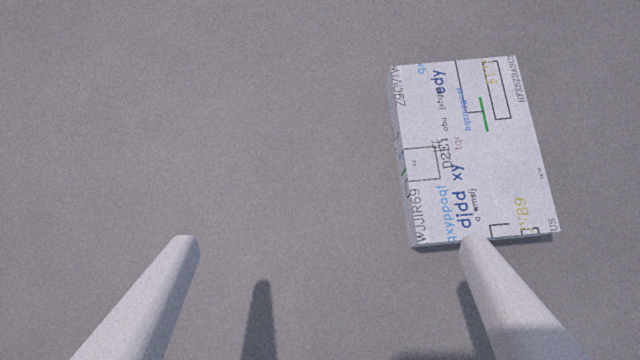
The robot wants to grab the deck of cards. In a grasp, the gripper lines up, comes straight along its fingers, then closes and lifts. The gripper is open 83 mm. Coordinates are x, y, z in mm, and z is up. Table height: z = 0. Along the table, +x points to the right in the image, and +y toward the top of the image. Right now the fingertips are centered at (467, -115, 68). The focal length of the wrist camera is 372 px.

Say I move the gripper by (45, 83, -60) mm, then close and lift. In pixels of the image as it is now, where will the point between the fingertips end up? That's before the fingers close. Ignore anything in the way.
(412, 98)

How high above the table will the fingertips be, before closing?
8 mm

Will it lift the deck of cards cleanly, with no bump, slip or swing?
No.

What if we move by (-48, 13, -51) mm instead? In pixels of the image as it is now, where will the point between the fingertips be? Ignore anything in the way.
(224, 227)

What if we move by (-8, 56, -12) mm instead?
(307, 104)
